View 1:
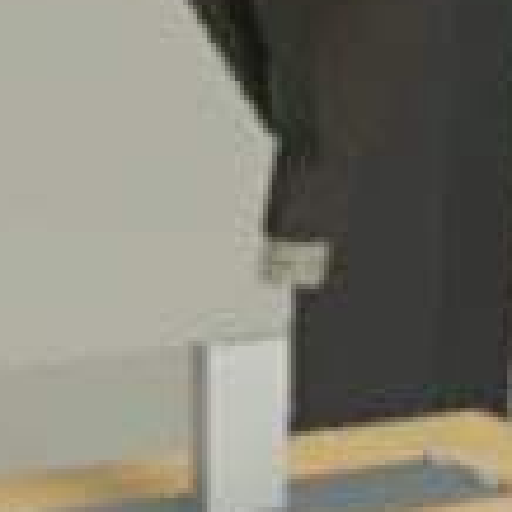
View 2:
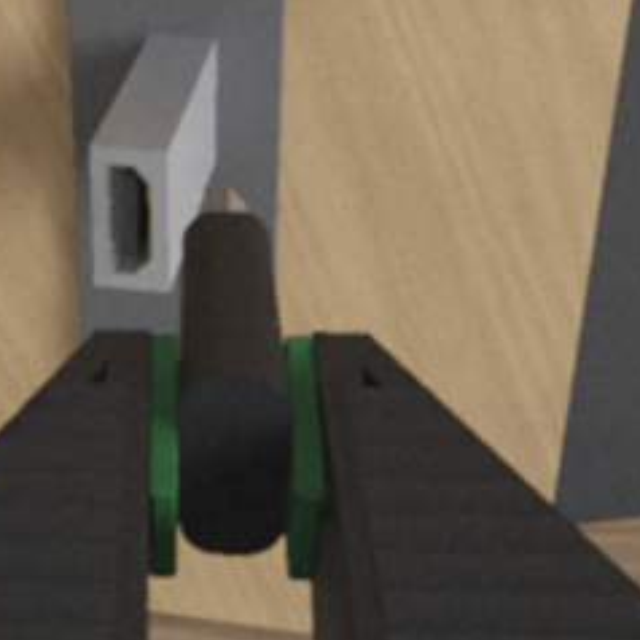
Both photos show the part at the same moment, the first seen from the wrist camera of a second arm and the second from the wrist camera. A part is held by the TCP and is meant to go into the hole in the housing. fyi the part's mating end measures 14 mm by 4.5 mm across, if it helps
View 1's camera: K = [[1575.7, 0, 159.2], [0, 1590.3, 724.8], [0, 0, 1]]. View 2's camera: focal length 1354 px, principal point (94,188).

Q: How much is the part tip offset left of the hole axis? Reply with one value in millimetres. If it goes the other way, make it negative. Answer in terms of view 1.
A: -10.8
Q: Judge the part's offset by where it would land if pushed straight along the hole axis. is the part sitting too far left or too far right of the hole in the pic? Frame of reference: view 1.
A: too far right
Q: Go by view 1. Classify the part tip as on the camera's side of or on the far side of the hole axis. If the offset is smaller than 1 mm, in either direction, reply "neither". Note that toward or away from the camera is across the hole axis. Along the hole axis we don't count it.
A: Camera's side
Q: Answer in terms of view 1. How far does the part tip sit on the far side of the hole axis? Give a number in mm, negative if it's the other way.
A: -8.6
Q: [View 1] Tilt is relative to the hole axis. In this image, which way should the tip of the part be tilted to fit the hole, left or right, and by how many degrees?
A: Right, 9 degrees
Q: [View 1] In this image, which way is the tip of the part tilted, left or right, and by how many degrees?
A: Left, 9 degrees
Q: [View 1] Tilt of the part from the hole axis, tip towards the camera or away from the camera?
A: Away
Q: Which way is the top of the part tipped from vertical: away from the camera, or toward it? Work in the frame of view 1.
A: toward
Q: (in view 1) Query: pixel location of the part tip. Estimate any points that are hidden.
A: (291,283)
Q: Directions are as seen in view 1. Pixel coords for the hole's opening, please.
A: (238,340)
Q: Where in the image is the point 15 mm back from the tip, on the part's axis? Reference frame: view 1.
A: (304,207)
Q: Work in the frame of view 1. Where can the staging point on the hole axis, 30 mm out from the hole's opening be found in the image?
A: (239,190)
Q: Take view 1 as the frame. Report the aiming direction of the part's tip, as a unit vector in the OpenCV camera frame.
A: [-0.14, 0.86, 0.49]
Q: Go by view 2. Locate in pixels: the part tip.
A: (223,247)
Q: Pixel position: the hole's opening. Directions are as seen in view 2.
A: (130,220)
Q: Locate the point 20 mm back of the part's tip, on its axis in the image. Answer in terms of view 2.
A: (227,338)
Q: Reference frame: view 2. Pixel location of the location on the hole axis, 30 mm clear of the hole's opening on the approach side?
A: (67,364)
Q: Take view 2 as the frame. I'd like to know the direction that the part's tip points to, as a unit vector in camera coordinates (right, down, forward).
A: [0.07, -0.38, 0.92]
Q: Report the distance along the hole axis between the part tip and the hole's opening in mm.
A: 13.0 mm
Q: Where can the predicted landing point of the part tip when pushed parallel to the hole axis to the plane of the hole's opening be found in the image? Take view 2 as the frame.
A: (240,191)
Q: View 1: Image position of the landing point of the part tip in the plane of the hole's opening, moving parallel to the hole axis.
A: (289,347)
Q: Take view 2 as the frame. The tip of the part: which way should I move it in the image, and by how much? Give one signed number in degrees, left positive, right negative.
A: -7°
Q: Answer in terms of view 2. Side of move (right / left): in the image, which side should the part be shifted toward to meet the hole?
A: Left
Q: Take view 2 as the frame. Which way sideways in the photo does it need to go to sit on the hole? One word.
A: left
